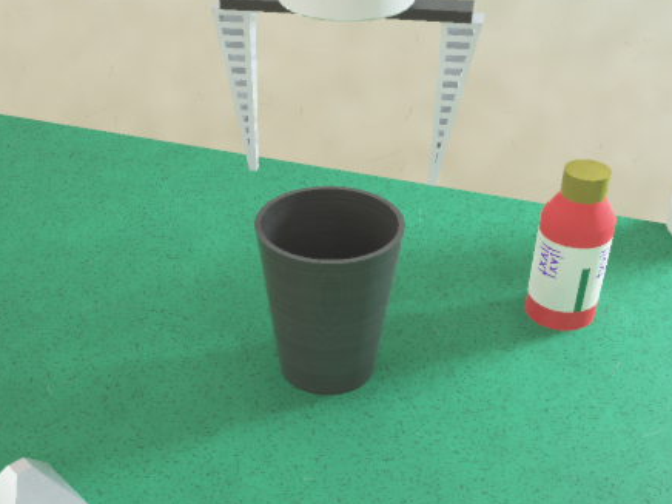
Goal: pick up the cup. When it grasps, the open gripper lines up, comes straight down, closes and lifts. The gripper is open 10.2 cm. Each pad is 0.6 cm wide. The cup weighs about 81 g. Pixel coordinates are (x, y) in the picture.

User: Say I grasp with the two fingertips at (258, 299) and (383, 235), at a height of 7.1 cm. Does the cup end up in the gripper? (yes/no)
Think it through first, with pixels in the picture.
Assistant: Way in: clear.
The fingers overlap it by 3.2 cm from their tips.
Width at the pads: 8.3 cm
Once gripped, the pads press on it head-on.
Weight: about 81 g
Center of mass: (328, 301), 0.5 cm horizontally from the middle of where it's gripped
The pads can hold that.
Answer: yes
